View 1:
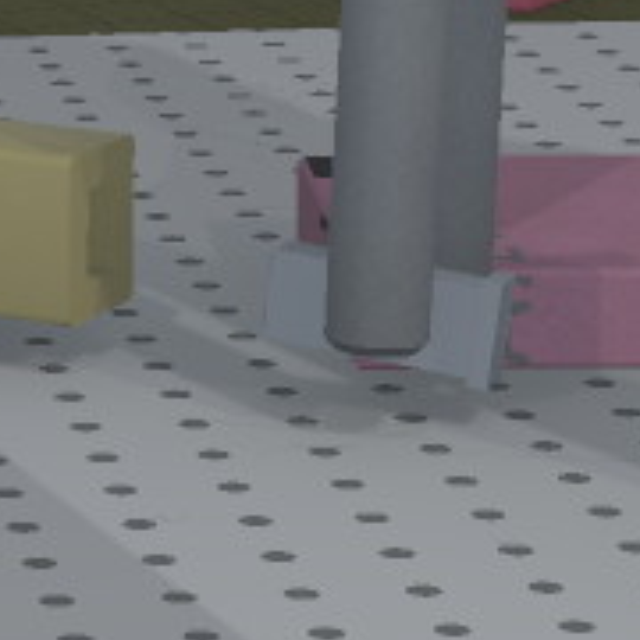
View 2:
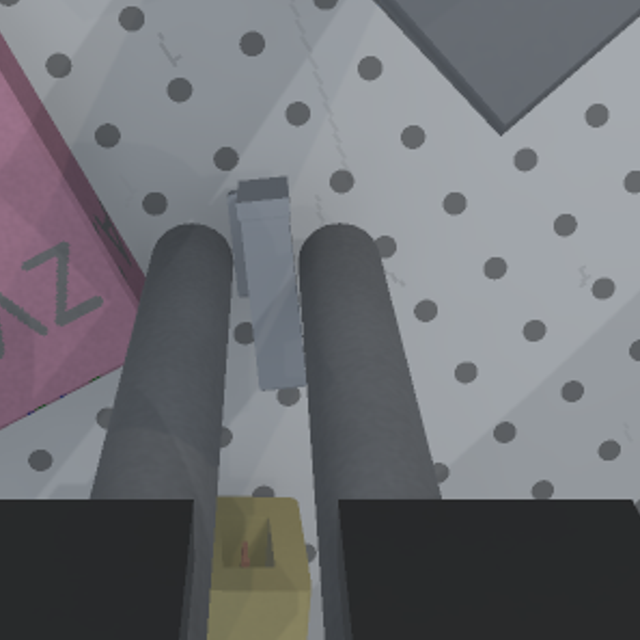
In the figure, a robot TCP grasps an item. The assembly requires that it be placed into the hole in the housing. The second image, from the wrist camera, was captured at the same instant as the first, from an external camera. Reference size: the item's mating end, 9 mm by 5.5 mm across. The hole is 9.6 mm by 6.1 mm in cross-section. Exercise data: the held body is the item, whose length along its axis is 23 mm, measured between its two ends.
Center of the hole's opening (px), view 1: [101, 230]
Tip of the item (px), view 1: [273, 288]
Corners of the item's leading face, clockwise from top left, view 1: [272, 248], [286, 239], [274, 327], [259, 337]
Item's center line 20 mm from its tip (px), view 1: [473, 327]
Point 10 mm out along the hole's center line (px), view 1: [191, 241]
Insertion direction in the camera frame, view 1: [-0.82, -0.10, 0.57]
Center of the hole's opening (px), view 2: [246, 540]
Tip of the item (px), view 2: [282, 374]
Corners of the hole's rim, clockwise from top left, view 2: [220, 515], [268, 516], [275, 567], [222, 567]
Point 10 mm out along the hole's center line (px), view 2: [252, 466]
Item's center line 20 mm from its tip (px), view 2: [265, 211]
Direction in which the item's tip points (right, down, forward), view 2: [0.11, 0.99, 0.11]
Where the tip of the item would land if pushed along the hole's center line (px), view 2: [271, 526]
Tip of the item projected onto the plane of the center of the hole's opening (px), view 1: [87, 262]

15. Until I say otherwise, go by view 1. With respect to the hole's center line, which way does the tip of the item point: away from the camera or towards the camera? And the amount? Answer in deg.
Towards, 11°

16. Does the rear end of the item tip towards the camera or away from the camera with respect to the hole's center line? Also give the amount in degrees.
Away, 11°

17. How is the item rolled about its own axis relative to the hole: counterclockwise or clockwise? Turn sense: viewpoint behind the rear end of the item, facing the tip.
Clockwise

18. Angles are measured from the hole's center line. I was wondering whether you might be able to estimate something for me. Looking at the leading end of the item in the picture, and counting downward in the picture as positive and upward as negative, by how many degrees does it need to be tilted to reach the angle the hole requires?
+3°

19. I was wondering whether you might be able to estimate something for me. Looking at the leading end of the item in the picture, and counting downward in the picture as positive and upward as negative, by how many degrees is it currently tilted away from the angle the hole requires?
-3°

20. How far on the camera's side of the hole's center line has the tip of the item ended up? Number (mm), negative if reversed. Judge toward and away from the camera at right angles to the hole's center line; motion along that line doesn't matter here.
2

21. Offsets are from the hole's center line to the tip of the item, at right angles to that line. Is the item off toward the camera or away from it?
toward
